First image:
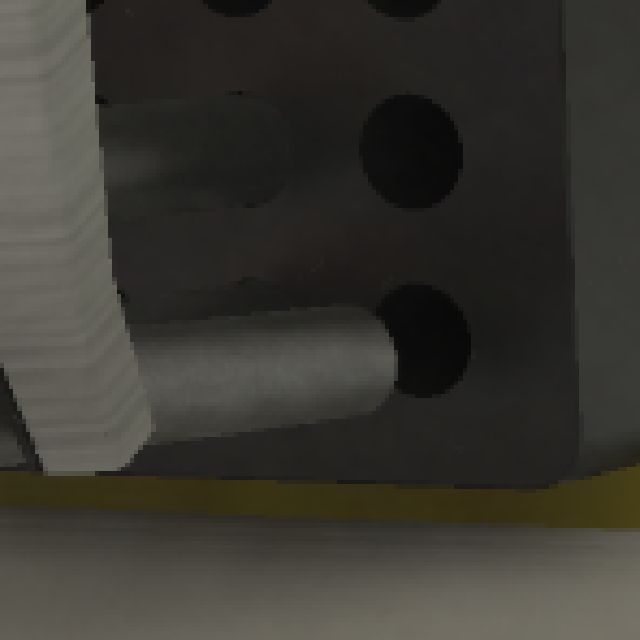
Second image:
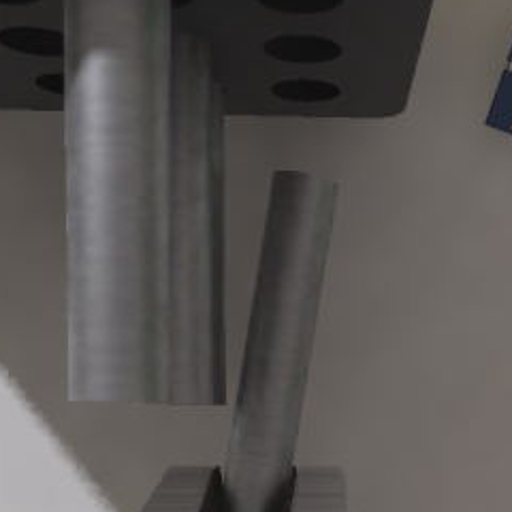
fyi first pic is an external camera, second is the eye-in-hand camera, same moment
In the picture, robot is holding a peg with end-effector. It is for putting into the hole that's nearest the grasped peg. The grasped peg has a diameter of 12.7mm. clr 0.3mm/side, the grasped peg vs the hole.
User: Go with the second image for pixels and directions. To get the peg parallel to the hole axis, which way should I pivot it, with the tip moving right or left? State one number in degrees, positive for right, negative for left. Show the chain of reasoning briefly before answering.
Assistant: Tip at (306, 180)
50 mm back along its center line: (263, 438)
If it were straight, that would be at (306, 441)
The difference has a component of 42.8 px left
At about 5.21 px/mm, that's 42.8 / 5.21 = 8.2 mm
Its rear end leans asin(8.2 / 50) = 9° that way, so its tip points right
Answer: -9
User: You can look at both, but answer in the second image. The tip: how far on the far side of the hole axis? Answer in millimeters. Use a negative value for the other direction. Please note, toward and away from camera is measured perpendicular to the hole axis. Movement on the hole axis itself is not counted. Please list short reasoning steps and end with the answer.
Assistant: The second image: tip at (306, 180), hole at (305, 91)
The first image: tip at (350, 360), hole at (420, 340)
Let g be the gap along the axis, d the offset away from the second image's camera, and s the offset to the right in the second image
s ≈ 0.0 mm
In the second image it looks 16.2 mm out along the axis: 0.95 g + 0.3 d = 16.2
In the first image it looks 0.8 mm across the axis (down is positive): 0.98 d + 0.21 s = 0.8
Solving: g = 16.8 mm, d = 0.8 mm
Answer: +0.8
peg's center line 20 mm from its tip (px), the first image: (237, 374)
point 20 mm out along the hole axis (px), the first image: (336, 356)
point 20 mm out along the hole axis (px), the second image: (306, 197)
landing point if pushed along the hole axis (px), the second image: (305, 92)
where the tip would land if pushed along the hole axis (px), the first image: (420, 347)
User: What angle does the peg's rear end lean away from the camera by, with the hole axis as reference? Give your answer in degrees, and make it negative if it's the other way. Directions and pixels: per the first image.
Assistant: +9
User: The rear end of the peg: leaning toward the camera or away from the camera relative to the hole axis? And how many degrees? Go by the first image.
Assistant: 9 degrees away
